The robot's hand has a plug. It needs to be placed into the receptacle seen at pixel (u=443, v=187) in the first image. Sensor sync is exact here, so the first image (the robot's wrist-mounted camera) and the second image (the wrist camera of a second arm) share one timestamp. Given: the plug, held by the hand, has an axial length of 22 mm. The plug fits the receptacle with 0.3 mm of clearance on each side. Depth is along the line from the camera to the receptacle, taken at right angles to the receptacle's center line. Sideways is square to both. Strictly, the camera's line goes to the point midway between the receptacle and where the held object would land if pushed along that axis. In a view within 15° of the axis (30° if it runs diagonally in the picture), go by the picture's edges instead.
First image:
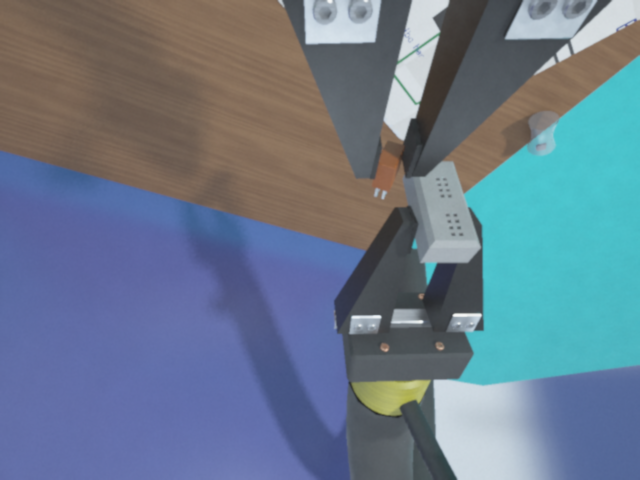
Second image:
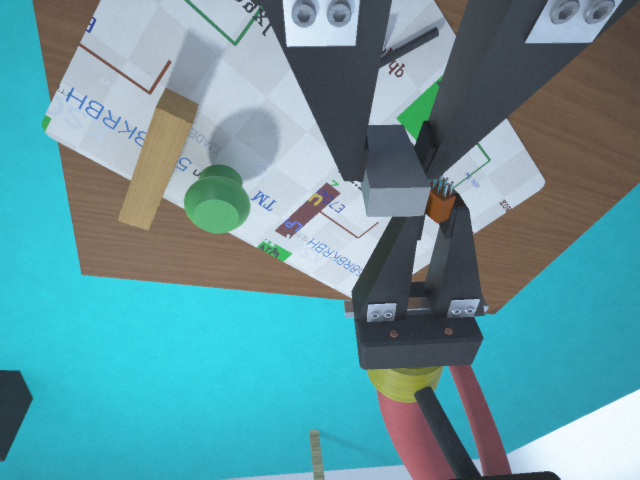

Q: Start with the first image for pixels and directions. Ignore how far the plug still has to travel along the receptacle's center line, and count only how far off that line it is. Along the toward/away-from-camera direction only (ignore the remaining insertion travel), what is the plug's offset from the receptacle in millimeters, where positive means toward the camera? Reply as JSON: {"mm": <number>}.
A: {"mm": 15.0}
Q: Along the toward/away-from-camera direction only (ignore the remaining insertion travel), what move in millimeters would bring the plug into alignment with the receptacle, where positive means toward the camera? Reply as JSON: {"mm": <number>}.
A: {"mm": -15.0}
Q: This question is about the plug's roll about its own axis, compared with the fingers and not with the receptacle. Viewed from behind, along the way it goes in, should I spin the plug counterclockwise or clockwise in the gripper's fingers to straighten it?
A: counterclockwise
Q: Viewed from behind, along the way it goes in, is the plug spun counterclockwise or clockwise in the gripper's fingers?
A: clockwise
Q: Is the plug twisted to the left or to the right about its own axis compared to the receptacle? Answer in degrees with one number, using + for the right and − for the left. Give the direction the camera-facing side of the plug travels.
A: -26
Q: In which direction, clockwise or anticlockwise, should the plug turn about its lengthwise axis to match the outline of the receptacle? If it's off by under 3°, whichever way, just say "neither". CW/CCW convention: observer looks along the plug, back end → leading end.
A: anticlockwise
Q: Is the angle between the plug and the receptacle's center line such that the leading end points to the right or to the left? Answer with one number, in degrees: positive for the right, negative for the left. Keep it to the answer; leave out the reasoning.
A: 3
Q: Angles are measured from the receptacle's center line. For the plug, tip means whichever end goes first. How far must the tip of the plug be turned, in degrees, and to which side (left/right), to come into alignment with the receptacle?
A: 3 degrees, left
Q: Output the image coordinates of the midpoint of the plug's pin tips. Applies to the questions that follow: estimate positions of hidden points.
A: [383, 188]
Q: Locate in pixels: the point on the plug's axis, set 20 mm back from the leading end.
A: [390, 157]
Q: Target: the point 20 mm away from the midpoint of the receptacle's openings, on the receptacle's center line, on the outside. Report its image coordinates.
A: [459, 156]
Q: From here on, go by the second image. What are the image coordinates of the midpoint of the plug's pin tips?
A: [441, 177]
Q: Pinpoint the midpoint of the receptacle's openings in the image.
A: [379, 175]
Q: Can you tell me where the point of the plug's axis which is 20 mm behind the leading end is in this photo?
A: [433, 209]
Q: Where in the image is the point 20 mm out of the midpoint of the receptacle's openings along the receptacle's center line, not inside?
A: [374, 208]
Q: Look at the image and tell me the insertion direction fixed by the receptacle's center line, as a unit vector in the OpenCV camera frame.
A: [-0.01, -0.71, -0.70]
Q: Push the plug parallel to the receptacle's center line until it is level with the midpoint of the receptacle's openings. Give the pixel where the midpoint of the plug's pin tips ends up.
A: [442, 176]
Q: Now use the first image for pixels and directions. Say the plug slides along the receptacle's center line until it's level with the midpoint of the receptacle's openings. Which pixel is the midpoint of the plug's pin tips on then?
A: [382, 189]
